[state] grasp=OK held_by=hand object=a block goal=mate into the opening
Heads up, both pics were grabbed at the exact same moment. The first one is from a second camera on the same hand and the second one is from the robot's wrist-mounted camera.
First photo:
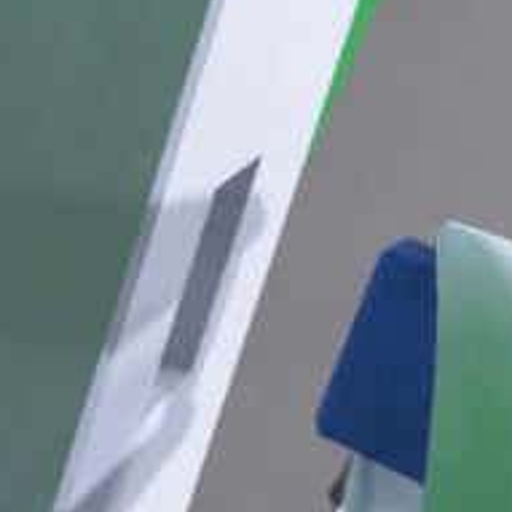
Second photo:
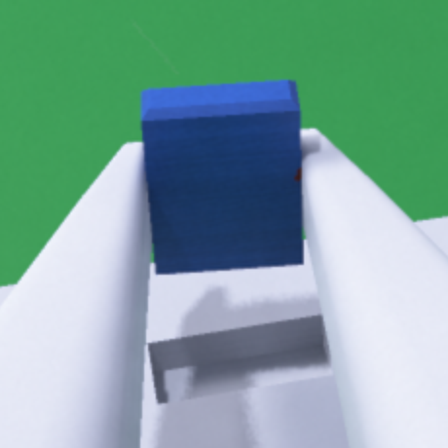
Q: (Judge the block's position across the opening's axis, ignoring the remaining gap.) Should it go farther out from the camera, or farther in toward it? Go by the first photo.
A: Farther in toward the camera, 2.7 mm.
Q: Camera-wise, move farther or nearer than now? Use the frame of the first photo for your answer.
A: Nearer
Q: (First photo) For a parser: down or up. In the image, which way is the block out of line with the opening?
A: up
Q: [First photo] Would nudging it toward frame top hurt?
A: Yes
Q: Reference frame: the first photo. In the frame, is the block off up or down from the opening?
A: up
